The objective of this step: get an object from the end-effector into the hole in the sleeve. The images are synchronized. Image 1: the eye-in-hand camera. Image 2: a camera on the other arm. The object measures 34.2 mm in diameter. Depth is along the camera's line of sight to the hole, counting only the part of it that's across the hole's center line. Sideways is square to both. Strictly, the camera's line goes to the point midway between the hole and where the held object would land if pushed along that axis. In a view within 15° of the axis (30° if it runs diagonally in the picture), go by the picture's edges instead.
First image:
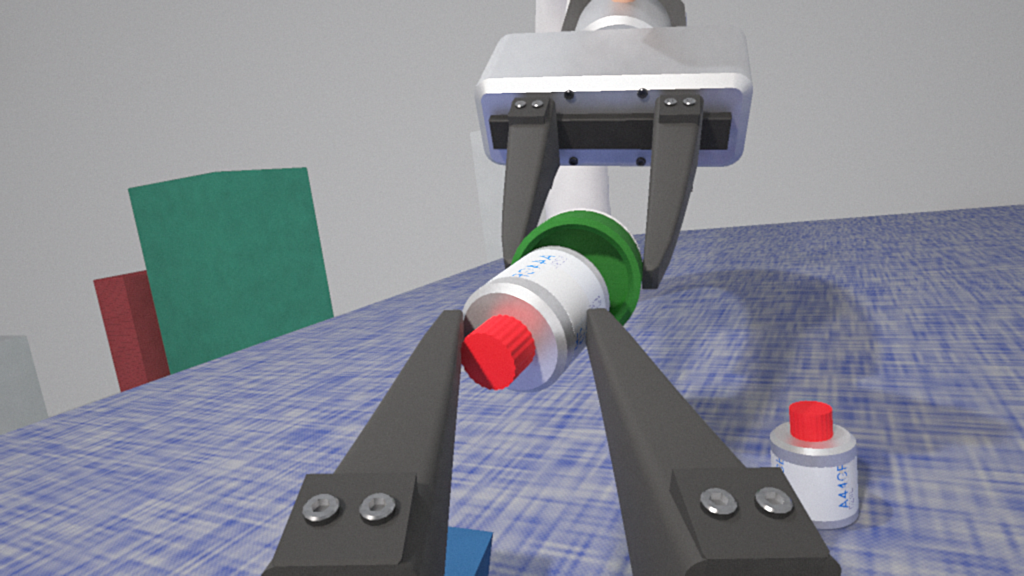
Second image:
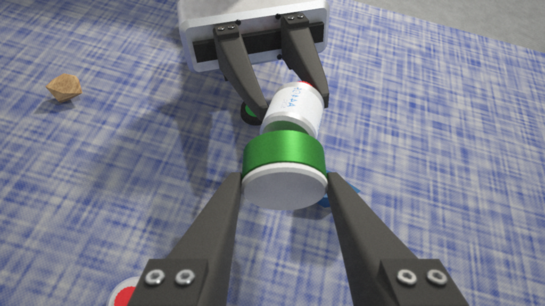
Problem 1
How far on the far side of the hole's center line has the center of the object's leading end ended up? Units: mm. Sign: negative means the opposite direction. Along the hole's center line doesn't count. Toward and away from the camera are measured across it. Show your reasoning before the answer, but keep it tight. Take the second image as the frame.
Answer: The second image: leading end at (286, 140), hole at (283, 155)
The first image: leading end at (562, 293), hole at (573, 282)
Let g be the gap along the axis, d the offset away from the second image's camera, and s the offset to the right in the second image
s ≈ 2.0 mm
In the second image it looks 9.2 mm out along the axis: 0.82 g - 0.57 d = 9.2
In the first image it looks 5.0 mm out along the axis: 0.28 g + 0.87 d + 0.41 s = 5.0
Solving: g = 11.9 mm, d = 1.0 mm
=> +1.0
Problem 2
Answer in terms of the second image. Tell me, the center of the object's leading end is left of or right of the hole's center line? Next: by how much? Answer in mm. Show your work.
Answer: Leading end at (286, 140), hole at (283, 155)
Gap along the axis ≈ 11.8 mm
Pushed straight in, it lands at (286, 156)
Its miss has a component of 3.4 px right
Scale that way ≈ 1.76 px/mm
Offset = 3.4 / 1.76 = 1.9 mm
=> 1.9 mm right
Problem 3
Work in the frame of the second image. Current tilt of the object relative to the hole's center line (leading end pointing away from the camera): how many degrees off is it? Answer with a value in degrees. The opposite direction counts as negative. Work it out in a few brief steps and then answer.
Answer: Leading end at (286, 140)
30 mm back along its center line: (296, 108)
If it were straight, that would be at (285, 103)
The difference has a component of 4.7 px farther from the camera
At about 1.07 px/mm, that's 4.7 / 1.07 = 4.4 mm
Its back end leans asin(4.4 / 30) = 8° that way, so its leading end points closer to the camera
=> -8
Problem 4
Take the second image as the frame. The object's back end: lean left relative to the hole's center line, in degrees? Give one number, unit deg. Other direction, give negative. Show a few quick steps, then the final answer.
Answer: Leading end at (286, 140)
30 mm back along its center line: (296, 108)
If it were straight, that would be at (285, 103)
The difference has a component of 11.4 px right
At about 1.54 px/mm, that's 11.4 / 1.54 = 7.4 mm
Its back end leans asin(7.4 / 30) = 14° that way, so its leading end points left
=> -14
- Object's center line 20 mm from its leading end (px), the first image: (535, 317)
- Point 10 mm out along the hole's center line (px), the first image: (569, 290)
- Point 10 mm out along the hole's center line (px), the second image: (283, 141)
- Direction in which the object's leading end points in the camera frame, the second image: [-0.25, 0.71, -0.66]
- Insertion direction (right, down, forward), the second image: [0.00, 0.82, -0.57]
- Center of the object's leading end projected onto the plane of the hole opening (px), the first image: (567, 285)
